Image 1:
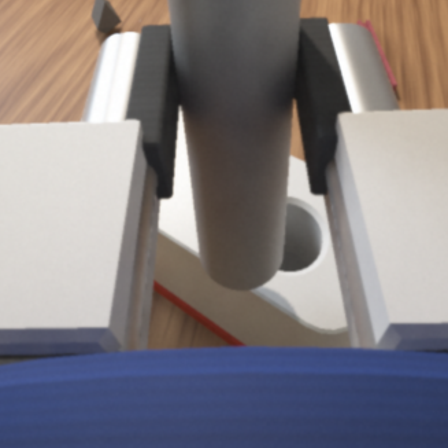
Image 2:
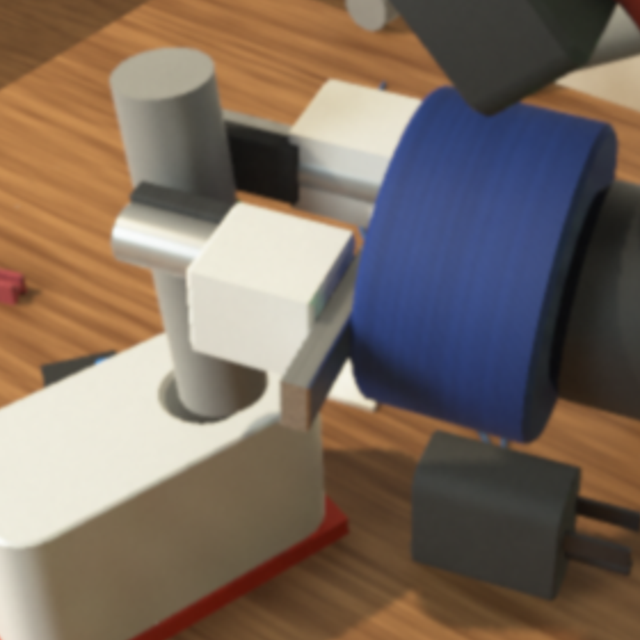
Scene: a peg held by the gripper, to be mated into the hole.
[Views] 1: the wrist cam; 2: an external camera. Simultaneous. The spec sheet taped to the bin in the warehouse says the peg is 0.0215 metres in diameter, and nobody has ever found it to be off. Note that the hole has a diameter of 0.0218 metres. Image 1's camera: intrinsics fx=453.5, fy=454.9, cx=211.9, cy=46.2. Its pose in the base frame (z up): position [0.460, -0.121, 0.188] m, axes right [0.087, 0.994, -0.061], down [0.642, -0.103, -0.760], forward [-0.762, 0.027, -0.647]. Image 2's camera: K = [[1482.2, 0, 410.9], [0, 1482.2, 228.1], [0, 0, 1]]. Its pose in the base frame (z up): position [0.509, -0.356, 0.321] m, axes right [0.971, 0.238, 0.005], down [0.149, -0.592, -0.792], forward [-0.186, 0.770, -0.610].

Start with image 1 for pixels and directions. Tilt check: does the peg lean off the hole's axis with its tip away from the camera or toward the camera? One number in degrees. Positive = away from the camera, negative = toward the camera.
-5.1
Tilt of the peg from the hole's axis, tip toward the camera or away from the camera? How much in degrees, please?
Toward, 5.1 deg
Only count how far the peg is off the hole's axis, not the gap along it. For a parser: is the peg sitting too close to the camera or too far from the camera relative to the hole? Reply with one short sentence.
It is too close to the camera.
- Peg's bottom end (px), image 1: (240, 247)
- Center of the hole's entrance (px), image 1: (286, 233)
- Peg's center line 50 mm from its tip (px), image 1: (236, 101)
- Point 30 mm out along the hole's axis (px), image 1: (291, 175)
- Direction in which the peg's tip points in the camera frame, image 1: [0.05, 0.81, 0.58]
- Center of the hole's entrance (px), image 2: (206, 390)
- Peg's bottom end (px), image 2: (224, 386)
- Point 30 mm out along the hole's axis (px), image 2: (196, 301)
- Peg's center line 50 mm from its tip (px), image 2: (190, 215)
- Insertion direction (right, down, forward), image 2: [0.00, 0.79, 0.61]
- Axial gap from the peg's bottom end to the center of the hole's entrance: 18 mm
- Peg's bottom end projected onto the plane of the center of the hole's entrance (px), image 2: (229, 439)
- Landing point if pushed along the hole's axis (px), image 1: (242, 278)
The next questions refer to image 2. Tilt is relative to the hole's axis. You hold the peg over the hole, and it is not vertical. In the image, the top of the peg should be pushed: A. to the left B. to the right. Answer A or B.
B
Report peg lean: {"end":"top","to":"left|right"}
{"end":"top","to":"left"}
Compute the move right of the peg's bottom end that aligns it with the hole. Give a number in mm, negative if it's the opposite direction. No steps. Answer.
-4
